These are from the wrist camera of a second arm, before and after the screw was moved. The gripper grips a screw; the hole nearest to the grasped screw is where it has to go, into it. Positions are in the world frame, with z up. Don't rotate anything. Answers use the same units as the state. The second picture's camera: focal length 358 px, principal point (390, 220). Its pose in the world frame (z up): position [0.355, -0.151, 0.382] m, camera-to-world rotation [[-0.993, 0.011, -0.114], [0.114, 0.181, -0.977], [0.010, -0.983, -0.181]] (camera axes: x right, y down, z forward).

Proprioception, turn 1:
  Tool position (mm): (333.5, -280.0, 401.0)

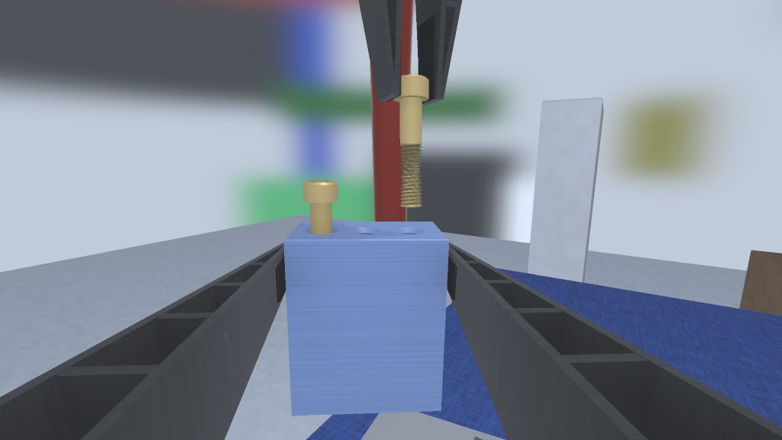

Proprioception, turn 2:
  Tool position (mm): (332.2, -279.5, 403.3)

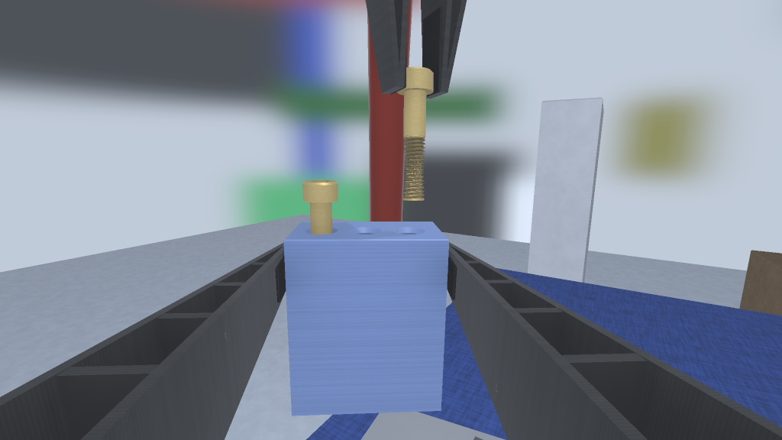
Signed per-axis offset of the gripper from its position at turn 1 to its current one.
(-1.3, 0.5, 2.3)

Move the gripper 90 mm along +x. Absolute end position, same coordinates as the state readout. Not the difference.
(422.2, -279.5, 403.3)
